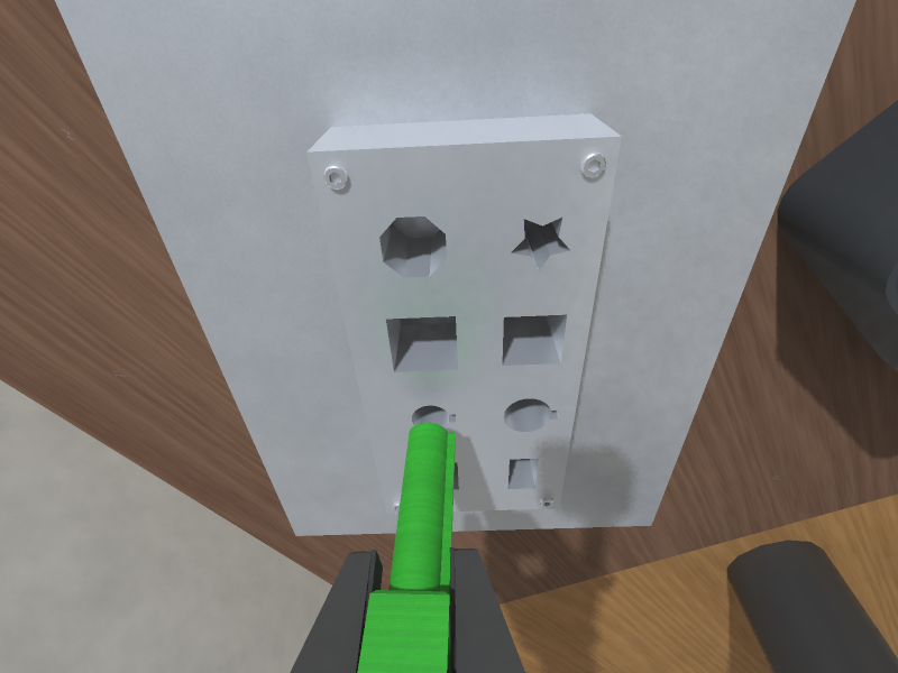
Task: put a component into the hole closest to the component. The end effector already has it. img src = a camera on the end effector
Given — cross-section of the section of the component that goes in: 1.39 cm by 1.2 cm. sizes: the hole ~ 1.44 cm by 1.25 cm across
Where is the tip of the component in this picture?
[429, 433]
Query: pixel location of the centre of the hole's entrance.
[430, 419]
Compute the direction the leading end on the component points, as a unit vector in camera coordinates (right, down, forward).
[0.04, -0.65, 0.75]
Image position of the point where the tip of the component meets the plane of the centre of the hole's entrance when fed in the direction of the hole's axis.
[430, 406]
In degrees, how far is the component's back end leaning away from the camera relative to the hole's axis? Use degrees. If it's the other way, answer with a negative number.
4.9
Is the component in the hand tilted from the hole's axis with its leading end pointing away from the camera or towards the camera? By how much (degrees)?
4.9 deg towards
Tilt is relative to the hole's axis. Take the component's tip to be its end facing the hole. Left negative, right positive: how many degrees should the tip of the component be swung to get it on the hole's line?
-2.2°
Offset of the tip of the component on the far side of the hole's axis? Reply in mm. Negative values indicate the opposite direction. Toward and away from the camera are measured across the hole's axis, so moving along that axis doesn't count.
-6
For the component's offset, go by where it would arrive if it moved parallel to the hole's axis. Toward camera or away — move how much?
6 mm away from the camera.
